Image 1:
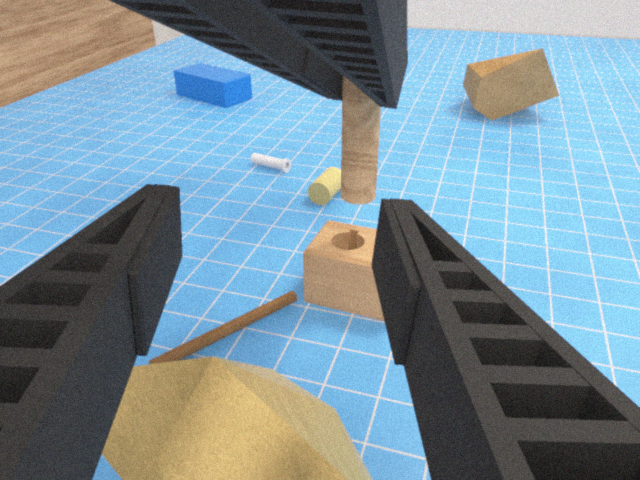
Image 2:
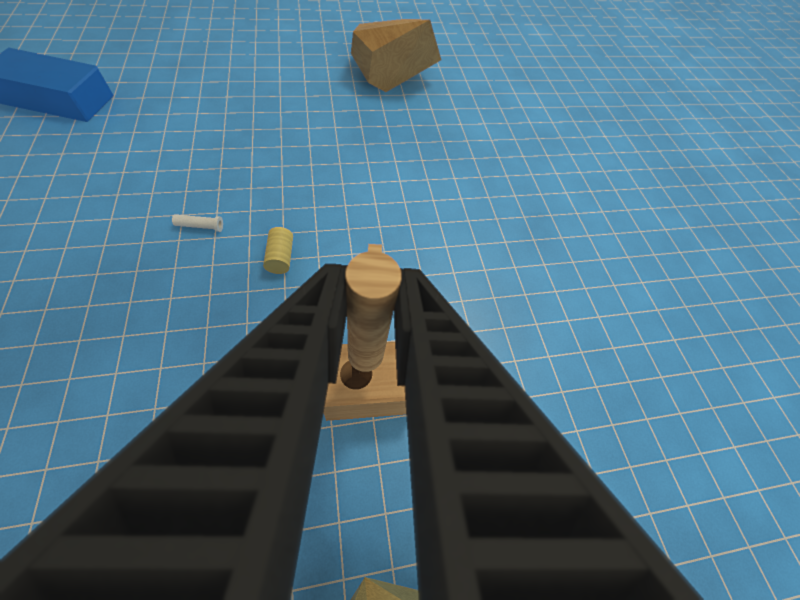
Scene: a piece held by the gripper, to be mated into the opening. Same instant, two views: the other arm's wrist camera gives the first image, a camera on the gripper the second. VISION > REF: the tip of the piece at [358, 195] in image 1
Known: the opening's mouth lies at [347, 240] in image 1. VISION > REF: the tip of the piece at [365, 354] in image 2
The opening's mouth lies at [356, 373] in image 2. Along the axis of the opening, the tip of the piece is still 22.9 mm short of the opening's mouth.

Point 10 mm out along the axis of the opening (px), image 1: [348, 221]
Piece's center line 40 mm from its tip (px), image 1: [361, 101]
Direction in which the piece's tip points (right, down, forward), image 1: [0.01, 0.83, 0.56]
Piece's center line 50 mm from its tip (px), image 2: [371, 296]
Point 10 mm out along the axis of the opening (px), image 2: [356, 366]
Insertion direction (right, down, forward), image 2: [-0.09, 0.50, 0.86]
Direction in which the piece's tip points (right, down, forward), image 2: [-0.11, 0.46, 0.88]
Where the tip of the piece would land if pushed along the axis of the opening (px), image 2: [365, 373]
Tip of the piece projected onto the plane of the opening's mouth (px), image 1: [356, 242]
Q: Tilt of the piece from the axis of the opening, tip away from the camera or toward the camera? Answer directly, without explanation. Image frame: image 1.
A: Away
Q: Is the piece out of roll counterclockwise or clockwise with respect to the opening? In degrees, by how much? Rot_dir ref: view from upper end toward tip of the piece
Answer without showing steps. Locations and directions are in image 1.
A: Clockwise, 6 deg
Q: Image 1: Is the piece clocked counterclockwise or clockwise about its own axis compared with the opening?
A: Clockwise
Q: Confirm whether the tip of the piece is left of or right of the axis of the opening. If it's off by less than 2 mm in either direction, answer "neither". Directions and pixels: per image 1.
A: Right
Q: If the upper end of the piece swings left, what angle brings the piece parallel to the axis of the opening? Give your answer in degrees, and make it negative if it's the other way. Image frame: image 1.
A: 0
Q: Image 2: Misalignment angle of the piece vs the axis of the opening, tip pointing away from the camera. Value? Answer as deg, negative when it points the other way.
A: 2
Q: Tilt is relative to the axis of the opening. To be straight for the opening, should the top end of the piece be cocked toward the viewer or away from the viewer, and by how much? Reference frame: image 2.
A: Away from the viewer, 2°
